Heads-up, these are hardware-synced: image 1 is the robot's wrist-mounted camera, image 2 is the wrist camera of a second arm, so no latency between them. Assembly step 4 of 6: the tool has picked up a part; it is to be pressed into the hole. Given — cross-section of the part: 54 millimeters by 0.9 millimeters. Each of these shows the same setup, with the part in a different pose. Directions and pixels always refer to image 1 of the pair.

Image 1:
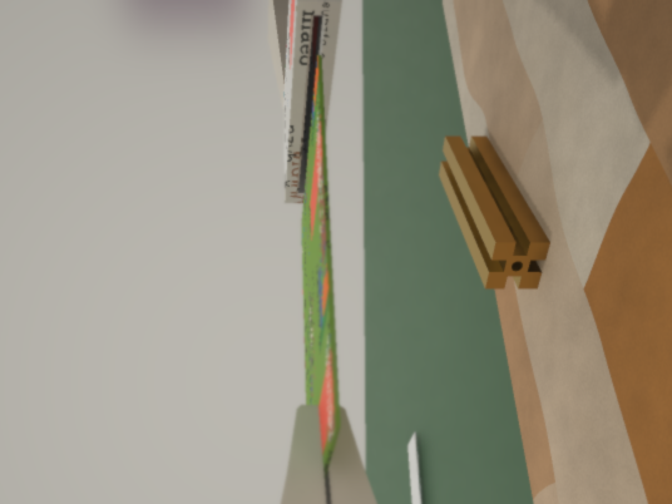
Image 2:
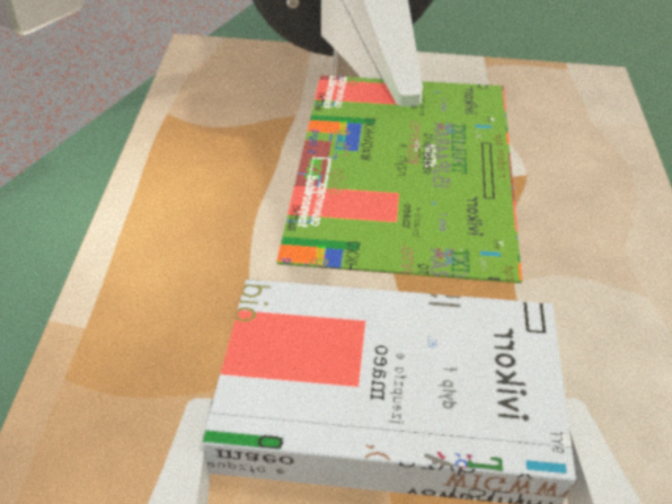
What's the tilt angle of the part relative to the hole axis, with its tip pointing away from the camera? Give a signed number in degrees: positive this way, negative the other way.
0
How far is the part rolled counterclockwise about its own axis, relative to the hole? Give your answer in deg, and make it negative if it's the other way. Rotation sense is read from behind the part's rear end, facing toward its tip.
0
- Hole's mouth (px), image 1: (308, 118)

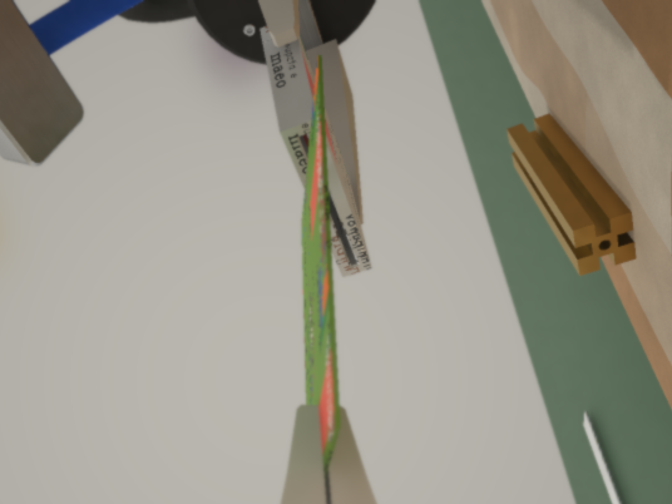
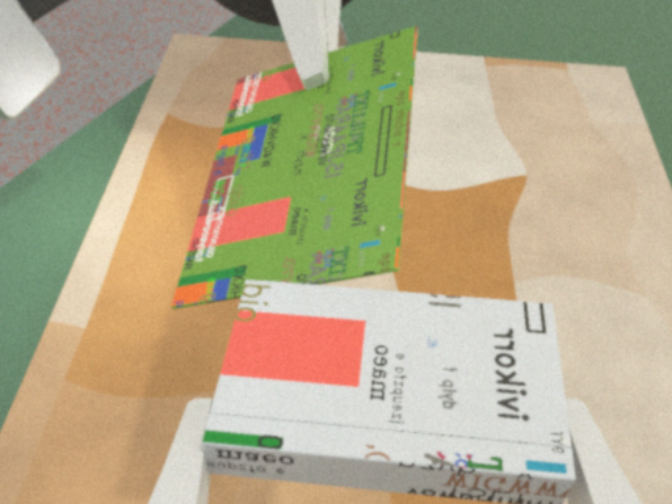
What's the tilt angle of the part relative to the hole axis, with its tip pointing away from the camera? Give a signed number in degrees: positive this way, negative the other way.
-1
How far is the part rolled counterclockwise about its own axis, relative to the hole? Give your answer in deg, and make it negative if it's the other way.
-21
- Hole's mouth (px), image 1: (331, 209)
